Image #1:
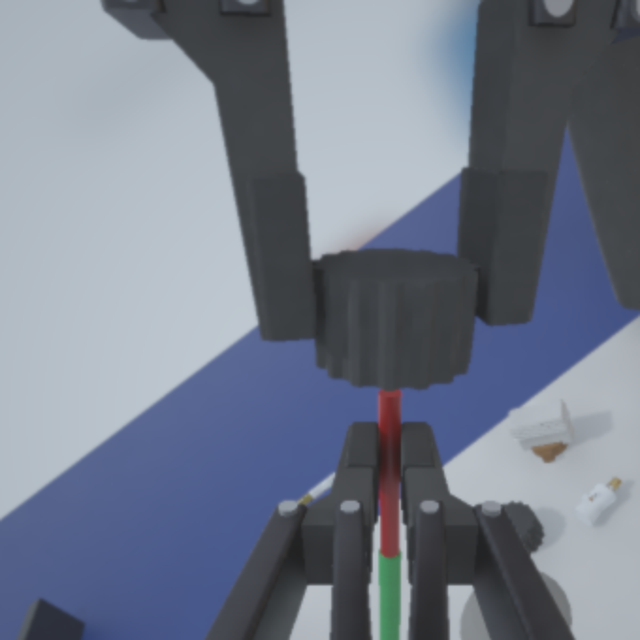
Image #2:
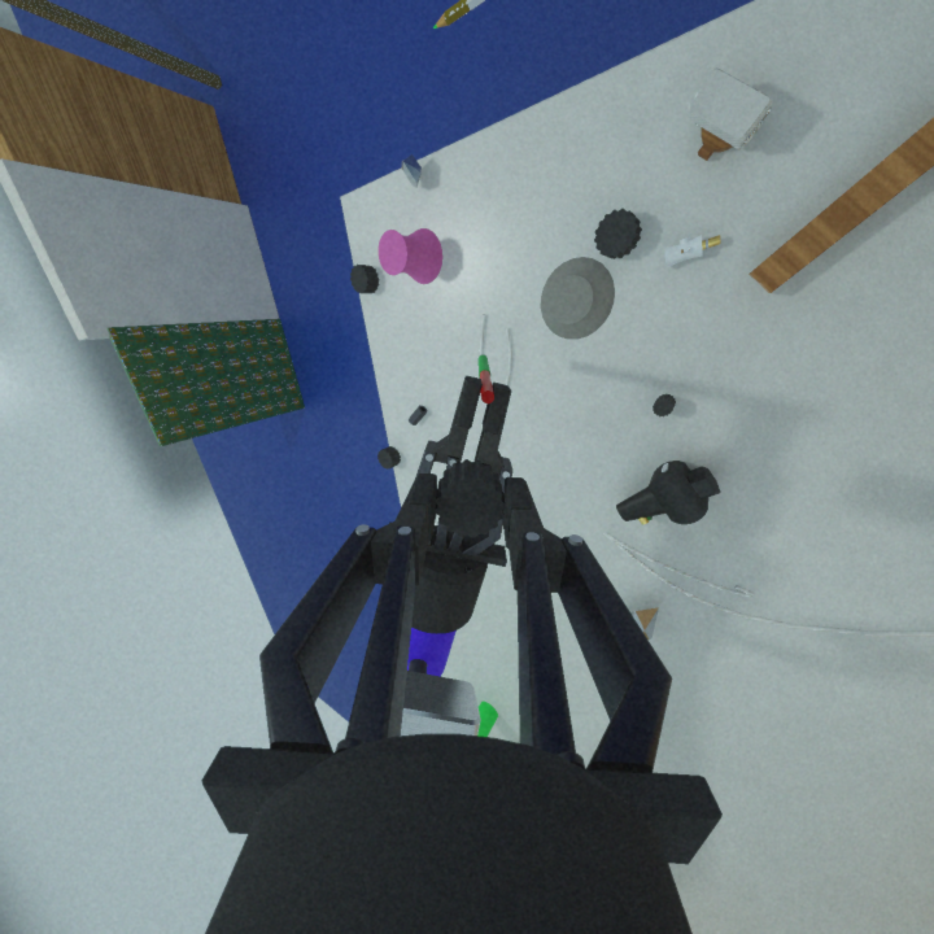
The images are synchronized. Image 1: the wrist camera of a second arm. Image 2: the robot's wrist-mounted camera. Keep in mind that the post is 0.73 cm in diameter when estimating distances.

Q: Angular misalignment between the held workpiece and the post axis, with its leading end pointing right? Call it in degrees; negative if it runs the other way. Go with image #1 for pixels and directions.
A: -1
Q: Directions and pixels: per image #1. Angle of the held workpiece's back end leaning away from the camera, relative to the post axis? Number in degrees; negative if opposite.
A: 0
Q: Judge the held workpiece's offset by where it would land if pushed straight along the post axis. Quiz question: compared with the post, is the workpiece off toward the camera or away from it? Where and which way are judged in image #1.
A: Toward it
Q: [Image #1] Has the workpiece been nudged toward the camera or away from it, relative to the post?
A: Toward it
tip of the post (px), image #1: x=389, y=392
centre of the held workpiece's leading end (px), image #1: x=392, y=358
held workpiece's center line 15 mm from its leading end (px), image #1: x=394, y=288
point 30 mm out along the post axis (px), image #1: x=389, y=298
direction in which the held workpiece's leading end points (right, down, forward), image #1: [-0.03, 0.88, 0.47]
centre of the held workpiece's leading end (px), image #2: x=469, y=488
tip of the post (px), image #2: x=487, y=397
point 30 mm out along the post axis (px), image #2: x=489, y=412
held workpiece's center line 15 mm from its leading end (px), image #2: x=470, y=503
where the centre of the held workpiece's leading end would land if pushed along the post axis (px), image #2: x=470, y=465
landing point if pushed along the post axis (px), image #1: x=392, y=467
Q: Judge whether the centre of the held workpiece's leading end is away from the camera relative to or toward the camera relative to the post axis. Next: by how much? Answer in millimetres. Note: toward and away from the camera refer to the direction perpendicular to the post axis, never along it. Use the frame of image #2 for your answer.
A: away, 40.8 mm
